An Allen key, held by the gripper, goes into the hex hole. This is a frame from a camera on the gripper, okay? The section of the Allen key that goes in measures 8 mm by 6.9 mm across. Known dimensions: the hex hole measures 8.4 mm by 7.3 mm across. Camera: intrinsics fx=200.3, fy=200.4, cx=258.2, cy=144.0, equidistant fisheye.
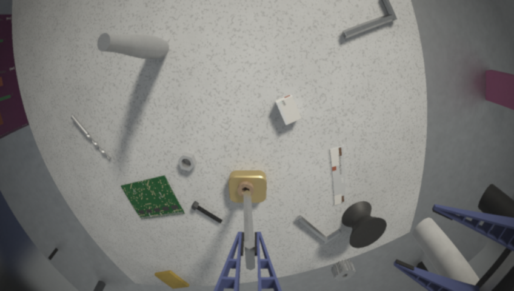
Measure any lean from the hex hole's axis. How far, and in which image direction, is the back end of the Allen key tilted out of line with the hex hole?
2.9° to the right
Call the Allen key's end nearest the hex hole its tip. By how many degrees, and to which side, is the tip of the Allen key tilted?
2.9° to the left
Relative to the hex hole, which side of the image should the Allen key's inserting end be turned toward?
Right
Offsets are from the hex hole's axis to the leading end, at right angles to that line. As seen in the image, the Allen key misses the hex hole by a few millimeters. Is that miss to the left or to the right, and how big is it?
To the right, 1.7 mm
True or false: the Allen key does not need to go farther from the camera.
False
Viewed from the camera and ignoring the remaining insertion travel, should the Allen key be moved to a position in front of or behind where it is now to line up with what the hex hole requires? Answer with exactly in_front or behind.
behind
